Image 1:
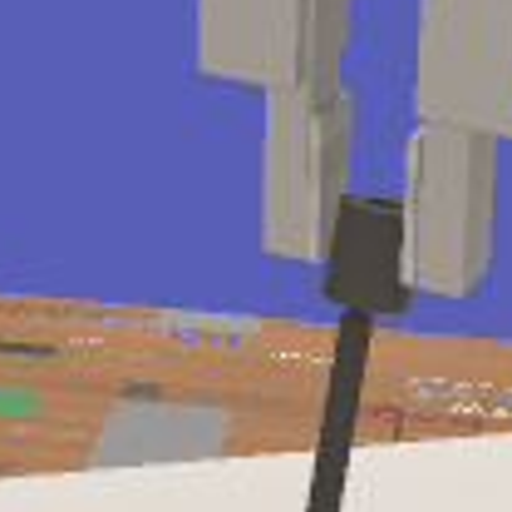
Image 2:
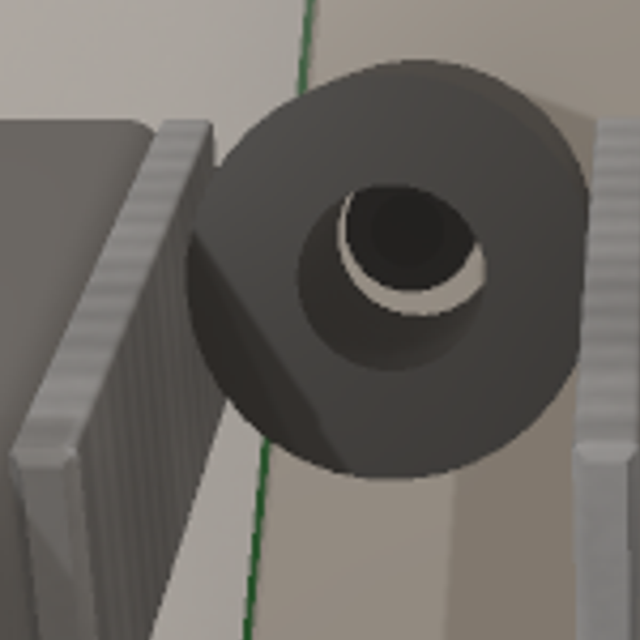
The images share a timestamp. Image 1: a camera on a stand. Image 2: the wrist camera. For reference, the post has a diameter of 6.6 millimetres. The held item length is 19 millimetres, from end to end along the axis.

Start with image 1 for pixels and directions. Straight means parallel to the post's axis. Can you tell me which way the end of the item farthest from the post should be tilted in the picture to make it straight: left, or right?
Left

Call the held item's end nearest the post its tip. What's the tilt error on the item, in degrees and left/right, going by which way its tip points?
2° left
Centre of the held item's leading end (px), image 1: (363, 301)
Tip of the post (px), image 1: (358, 310)
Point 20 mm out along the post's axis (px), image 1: (375, 208)
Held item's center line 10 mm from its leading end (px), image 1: (374, 250)
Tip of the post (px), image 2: (407, 230)
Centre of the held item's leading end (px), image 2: (419, 234)
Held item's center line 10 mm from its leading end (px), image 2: (405, 255)
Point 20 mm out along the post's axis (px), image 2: (360, 284)
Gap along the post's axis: 2.0 mm
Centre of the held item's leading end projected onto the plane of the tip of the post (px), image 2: (423, 230)
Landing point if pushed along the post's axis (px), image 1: (361, 311)
